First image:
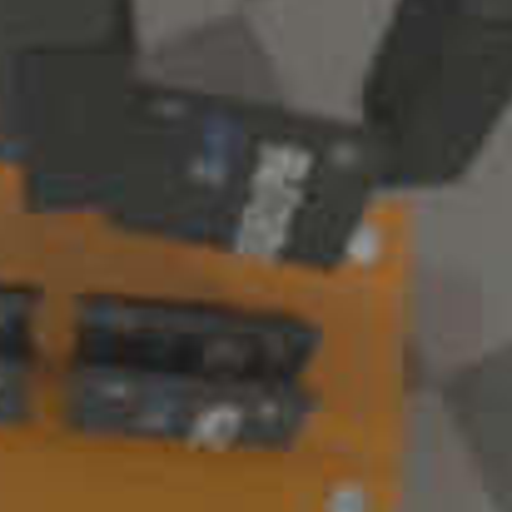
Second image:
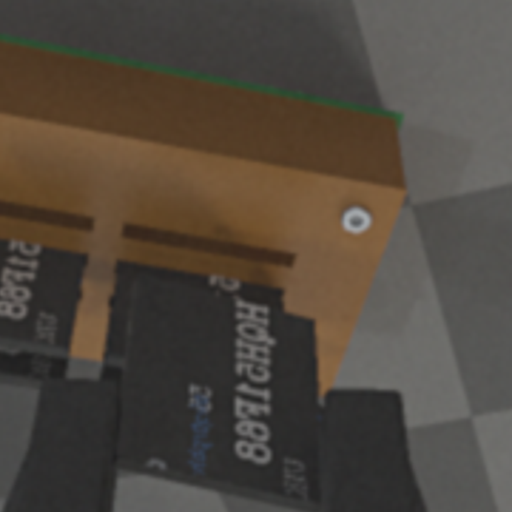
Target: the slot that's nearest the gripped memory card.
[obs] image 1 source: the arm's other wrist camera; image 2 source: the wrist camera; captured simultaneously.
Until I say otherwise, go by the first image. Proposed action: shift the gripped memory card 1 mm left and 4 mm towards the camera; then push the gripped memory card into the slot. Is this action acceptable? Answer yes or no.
No. Twist the gripped memory card 6.1° counterclockwise, as seen from its rear end. Then make that move, and push it straight in.
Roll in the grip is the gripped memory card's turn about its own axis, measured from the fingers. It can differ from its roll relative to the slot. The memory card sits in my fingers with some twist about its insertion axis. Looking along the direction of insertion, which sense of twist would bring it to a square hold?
Counterclockwise
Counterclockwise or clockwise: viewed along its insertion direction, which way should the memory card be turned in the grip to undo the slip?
It should be turned counterclockwise in the grip.
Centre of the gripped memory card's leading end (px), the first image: (221, 242)
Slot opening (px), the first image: (188, 312)
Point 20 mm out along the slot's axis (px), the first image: (204, 255)
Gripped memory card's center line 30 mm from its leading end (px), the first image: (255, 123)
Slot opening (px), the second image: (209, 245)
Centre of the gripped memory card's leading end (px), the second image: (225, 301)
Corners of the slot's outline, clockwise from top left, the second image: (123, 222), (297, 253), (292, 268), (120, 237)
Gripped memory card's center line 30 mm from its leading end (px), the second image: (220, 473)
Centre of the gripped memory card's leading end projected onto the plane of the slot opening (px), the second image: (227, 230)
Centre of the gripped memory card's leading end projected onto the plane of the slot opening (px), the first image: (208, 285)
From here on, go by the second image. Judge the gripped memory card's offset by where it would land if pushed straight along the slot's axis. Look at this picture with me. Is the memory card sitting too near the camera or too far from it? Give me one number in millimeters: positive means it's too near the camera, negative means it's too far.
+3 mm
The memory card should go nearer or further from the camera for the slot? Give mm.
Further, 3 mm.
